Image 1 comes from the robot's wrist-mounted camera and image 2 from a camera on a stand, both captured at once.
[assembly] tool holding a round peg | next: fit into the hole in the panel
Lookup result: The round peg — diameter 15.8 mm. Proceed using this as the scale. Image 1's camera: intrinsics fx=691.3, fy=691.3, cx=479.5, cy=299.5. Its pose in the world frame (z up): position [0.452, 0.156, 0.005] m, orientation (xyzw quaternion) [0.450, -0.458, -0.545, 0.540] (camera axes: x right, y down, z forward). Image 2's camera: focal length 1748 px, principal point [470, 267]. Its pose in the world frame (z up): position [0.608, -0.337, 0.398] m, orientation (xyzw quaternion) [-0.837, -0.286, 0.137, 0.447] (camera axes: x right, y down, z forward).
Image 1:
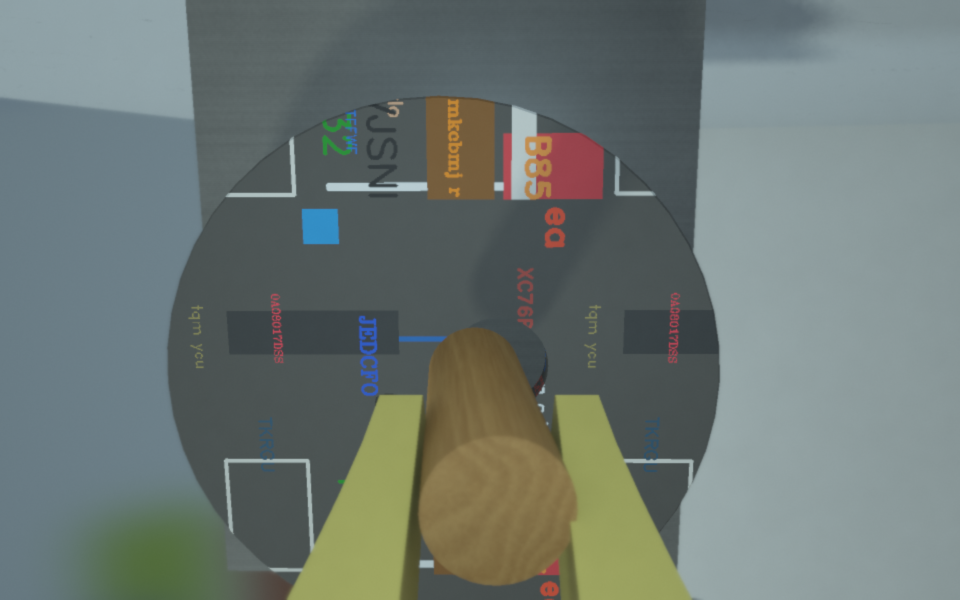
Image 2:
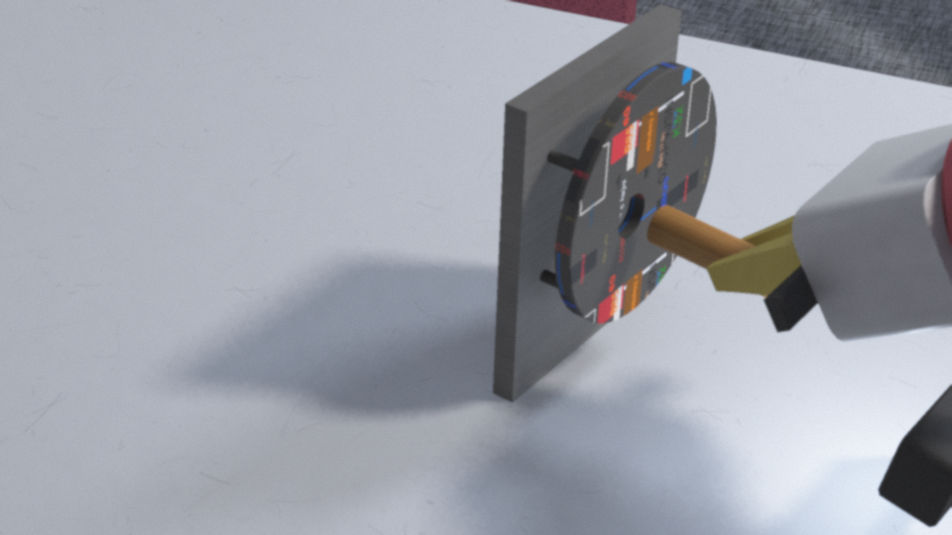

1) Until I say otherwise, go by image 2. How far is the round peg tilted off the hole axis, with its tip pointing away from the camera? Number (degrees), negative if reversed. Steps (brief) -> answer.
If it were straight, the round peg would be seen about 66° from end-on
It's seen about 64° from end-on
Its tail end leans 66 - 64 = 2° towards the camera, so its tip points away from the camera
Answer: 2

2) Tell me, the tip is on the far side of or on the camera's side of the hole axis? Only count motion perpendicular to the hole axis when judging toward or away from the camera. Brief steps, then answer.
Image 2: tip at [659, 224], hole at [631, 216]
Image 1: tip at [474, 372], hole at [498, 366]
Let g be the gap along the axis, d the offset away from image 2's camera, and s the offset downward in image 2
s ≈ -1.1 mm
In image 2 it looks 10.9 mm out along the axis: 0.91 g + 0.42 d = 10.9
In image 1 it looks -4.2 mm across the axis (right is positive): -0.78 d + 0.63 s = -4.2
Solving: g = 9.9 mm, d = 4.5 mm
Answer: Far side

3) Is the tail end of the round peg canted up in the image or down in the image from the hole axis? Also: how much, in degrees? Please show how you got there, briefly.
Tip at [659, 224]
30 mm back along its center line: [724, 255]
If it were straight, that would be at [727, 251]
The difference has a component of 4.0 px down in the image
At about 2.69 px/mm, that's 4.0 / 2.69 = 1.5 mm
Its tail end leans asin(1.5 / 30) = 3° that way, so its tip points up in the image
Answer: 3° down
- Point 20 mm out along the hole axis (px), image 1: [500, 400]
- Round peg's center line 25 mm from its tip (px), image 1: [482, 420]
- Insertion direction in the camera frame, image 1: [0.01, -0.18, 0.98]
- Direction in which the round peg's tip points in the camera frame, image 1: [-0.05, -0.16, 0.99]
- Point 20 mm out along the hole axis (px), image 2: [676, 234]
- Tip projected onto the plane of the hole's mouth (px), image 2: [637, 215]
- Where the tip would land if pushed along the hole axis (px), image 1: [475, 357]
